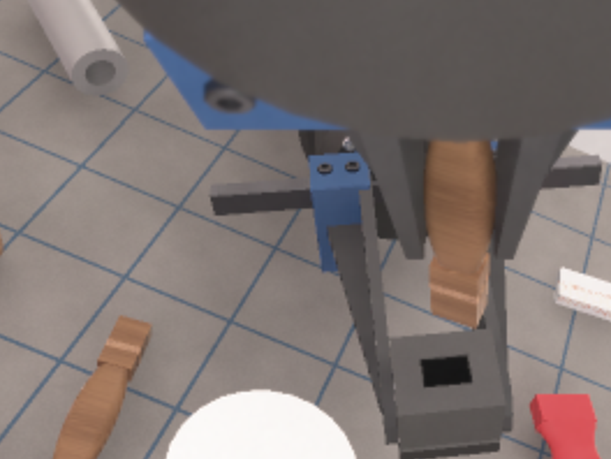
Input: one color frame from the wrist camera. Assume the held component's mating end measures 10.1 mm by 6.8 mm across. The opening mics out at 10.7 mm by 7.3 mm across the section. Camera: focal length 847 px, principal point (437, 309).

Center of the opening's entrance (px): (446, 370)
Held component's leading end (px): (459, 309)
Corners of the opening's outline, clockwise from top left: (421, 359), (467, 354), (471, 382), (424, 386)
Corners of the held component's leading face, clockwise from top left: (443, 291), (485, 304), (475, 328), (432, 314)
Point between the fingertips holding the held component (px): (459, 222)
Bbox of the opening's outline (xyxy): [421, 354, 471, 386]
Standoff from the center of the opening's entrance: 18 mm
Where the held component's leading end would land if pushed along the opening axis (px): (456, 356)
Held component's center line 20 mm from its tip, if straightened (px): (462, 248)

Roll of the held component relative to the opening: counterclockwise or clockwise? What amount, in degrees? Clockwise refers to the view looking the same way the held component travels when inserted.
29° clockwise

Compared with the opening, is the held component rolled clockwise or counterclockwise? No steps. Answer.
Clockwise

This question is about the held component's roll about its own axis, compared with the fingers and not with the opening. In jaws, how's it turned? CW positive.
+21°

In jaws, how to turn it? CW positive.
-21°

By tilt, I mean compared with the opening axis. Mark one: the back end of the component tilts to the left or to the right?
left

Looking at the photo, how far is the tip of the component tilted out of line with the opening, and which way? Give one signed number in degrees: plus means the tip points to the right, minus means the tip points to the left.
2°

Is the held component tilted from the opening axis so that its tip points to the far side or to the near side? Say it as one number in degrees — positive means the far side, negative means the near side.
+4

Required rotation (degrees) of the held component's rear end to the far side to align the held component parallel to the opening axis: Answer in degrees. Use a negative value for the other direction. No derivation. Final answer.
+4

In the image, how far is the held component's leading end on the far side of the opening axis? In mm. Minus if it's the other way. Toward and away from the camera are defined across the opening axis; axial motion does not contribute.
+4

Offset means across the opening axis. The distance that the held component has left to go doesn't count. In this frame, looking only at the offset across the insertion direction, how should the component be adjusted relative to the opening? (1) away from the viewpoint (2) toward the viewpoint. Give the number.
2
